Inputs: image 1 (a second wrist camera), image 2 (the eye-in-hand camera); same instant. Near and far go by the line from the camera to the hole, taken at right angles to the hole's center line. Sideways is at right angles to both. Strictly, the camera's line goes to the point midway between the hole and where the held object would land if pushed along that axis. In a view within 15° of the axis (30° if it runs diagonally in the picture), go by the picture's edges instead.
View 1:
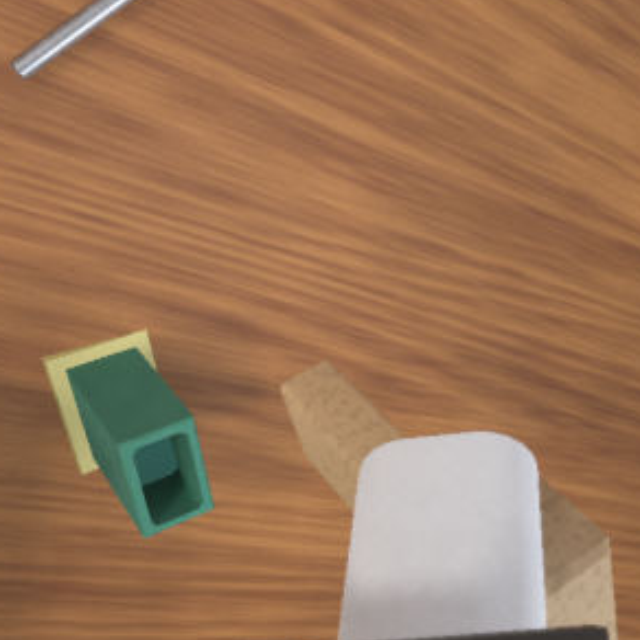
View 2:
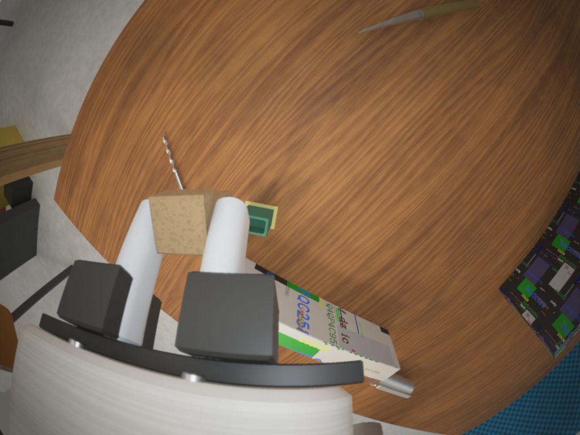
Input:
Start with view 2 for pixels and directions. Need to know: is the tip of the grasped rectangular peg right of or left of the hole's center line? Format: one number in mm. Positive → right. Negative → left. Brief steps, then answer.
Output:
Tip at (218, 198), hole at (252, 225)
Gap along the axis ≈ 19.6 mm
Pushed straight in, it lands at (229, 192)
Its miss has a component of 21.4 px left
Scale that way ≈ 1.64 px/mm
Offset = 21.4 / 1.64 = 13.0 mm
=> -13.0
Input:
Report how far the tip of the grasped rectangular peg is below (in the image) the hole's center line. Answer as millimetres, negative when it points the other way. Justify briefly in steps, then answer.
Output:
Tip at (218, 198), hole at (252, 225)
Gap along the axis ≈ 19.6 mm
Pushed straight in, it lands at (229, 192)
Its miss has a component of 32.8 px up in the image
Scale that way ≈ 1.67 px/mm
Offset = 32.8 / 1.67 = 19.6 mm
=> -19.6
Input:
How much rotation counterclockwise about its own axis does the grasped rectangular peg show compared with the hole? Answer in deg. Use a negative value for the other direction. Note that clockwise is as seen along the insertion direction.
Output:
11
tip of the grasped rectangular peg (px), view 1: (318, 410)
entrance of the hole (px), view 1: (169, 479)
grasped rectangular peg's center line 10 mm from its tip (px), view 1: (354, 449)
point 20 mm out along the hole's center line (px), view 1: (223, 553)
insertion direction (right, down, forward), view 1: [-0.59, -0.44, 0.68]
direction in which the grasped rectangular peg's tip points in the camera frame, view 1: [-0.58, -0.48, 0.65]
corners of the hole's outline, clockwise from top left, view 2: (241, 216), (266, 220), (264, 234), (239, 229)
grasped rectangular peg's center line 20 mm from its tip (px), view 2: (206, 206)
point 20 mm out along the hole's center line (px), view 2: (245, 235)
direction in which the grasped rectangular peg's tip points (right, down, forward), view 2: [0.00, -0.27, 0.96]
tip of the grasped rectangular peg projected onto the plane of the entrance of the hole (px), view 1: (256, 350)
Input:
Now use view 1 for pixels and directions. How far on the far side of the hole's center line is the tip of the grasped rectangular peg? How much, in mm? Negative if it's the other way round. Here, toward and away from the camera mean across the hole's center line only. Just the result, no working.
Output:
-8.7
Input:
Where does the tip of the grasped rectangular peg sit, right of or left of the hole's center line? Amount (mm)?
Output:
right, 22.0 mm
